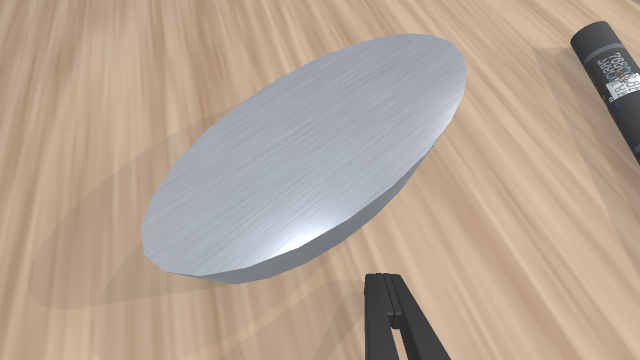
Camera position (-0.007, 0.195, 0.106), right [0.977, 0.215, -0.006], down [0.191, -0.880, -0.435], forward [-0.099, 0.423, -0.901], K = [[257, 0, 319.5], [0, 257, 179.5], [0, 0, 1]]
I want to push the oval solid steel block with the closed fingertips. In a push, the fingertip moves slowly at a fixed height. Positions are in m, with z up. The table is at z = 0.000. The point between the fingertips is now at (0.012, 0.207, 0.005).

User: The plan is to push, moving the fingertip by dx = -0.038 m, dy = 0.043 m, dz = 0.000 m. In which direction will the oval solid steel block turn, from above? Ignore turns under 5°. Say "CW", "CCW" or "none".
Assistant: CW

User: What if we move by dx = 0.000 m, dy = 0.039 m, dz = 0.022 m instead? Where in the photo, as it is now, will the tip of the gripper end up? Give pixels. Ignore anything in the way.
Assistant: (406, 159)
